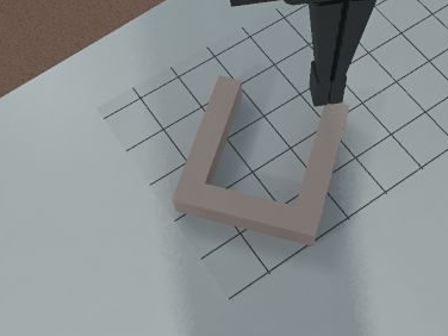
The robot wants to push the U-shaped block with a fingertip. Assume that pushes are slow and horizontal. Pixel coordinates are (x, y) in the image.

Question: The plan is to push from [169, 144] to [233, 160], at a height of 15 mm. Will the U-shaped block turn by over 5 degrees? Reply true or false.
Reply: false
